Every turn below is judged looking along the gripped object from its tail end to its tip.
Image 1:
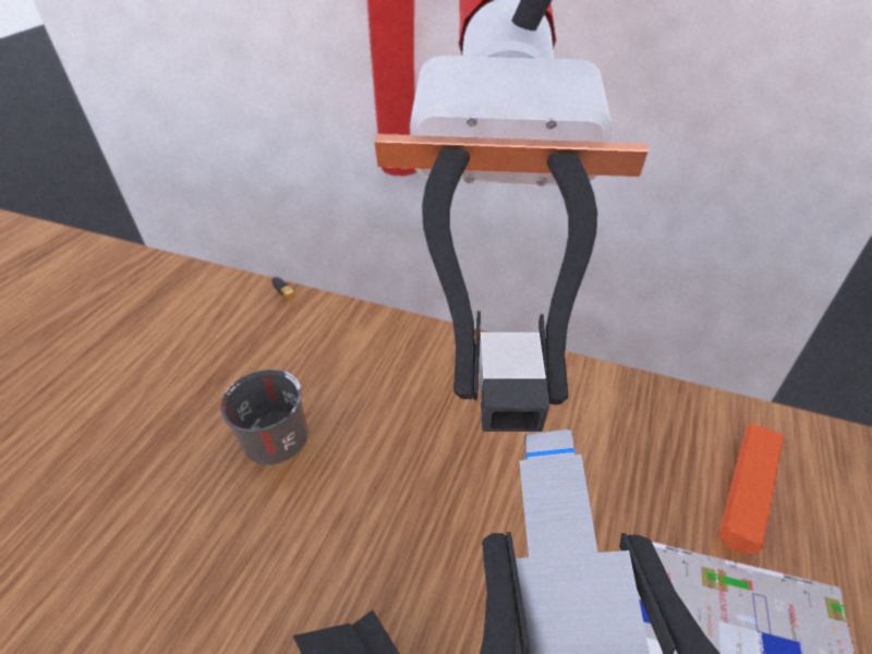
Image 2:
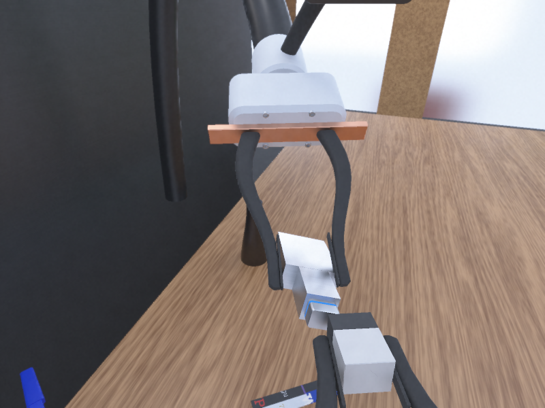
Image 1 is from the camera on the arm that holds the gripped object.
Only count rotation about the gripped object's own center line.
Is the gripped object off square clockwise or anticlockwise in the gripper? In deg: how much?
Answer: 15 degrees anticlockwise

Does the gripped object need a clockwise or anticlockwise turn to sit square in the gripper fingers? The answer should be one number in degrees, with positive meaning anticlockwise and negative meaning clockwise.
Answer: -15
